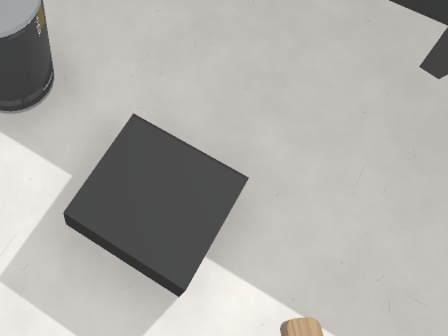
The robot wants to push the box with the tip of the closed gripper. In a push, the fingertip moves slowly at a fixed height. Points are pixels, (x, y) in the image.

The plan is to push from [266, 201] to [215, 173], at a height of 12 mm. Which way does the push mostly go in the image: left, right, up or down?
left

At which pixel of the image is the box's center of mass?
[155, 201]

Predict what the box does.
It slides, and turns counterclockwise by about 15° (seen from above).
